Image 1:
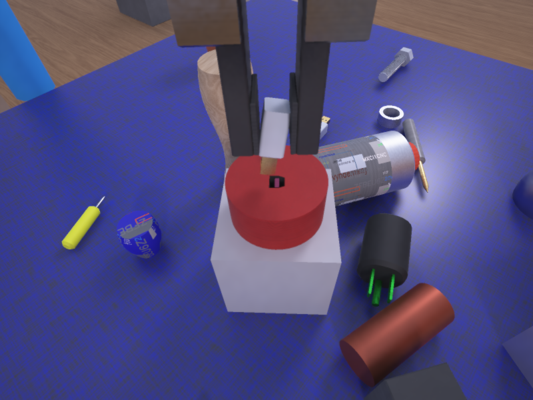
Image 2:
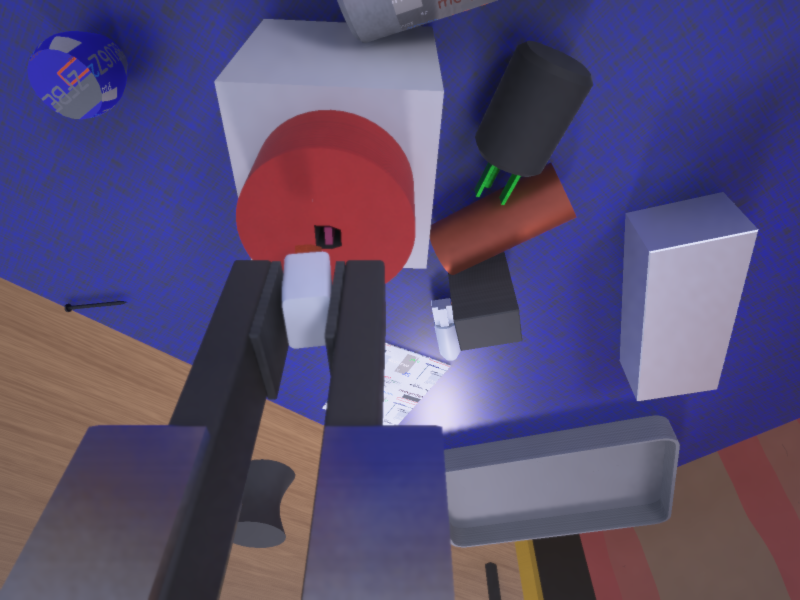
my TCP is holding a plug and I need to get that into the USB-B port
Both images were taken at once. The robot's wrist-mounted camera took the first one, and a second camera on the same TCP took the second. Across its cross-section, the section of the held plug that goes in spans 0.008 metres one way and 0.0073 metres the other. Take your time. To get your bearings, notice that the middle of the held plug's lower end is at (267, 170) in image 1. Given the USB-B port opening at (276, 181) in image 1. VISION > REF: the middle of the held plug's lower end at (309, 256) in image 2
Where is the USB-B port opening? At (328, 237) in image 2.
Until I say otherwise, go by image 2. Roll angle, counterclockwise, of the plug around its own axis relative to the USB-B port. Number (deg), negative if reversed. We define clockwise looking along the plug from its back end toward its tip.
2

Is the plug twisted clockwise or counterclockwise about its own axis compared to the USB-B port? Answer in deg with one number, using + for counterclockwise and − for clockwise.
2

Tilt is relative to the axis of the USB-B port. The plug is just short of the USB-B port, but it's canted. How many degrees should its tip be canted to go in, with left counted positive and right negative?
-6°

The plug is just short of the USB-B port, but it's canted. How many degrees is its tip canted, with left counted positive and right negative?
+6°

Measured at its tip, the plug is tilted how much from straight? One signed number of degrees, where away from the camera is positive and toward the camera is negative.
+12°

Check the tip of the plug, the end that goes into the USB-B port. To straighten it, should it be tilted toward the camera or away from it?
Toward the camera

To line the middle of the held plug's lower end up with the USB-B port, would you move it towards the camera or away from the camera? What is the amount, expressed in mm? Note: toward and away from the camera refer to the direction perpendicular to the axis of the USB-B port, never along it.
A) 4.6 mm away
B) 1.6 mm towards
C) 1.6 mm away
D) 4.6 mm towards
B
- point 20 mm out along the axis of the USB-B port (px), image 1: (276, 152)
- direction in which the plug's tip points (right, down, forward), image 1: [-0.12, 0.76, 0.64]
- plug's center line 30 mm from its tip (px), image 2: (309, 312)
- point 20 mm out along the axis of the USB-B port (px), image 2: (320, 279)
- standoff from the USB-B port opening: 8.8 mm
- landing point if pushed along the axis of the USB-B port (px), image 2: (313, 238)
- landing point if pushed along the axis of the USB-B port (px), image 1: (268, 182)

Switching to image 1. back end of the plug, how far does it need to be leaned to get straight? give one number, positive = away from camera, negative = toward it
-10°

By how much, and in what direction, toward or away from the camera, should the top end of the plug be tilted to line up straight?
10° toward the camera
